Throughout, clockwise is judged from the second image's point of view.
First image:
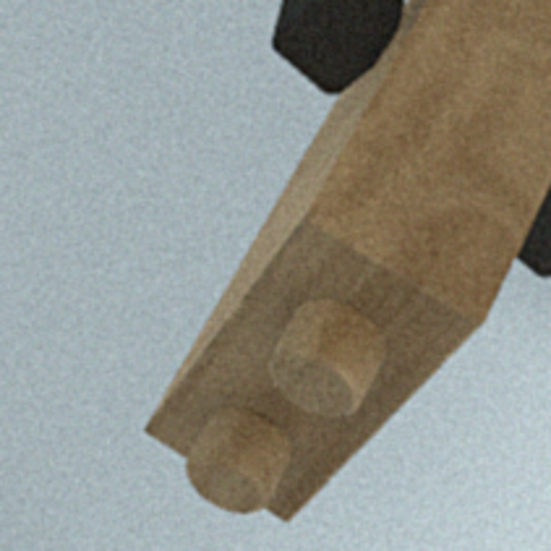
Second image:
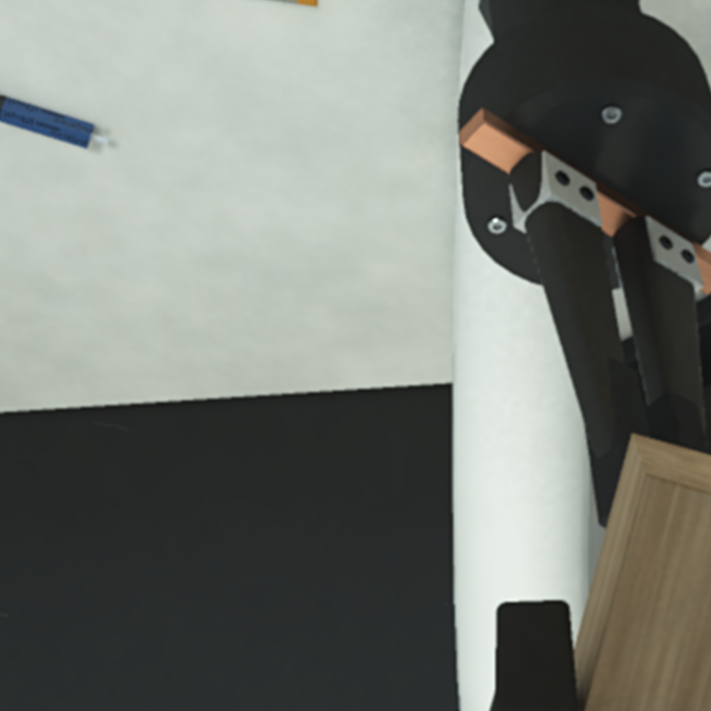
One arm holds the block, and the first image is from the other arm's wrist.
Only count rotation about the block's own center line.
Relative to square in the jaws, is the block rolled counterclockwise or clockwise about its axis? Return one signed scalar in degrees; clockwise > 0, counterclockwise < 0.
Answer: 17.1

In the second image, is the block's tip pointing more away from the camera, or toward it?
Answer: Away

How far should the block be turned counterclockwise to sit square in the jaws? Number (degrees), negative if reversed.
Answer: 17.1

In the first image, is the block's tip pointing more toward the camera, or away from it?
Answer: Toward
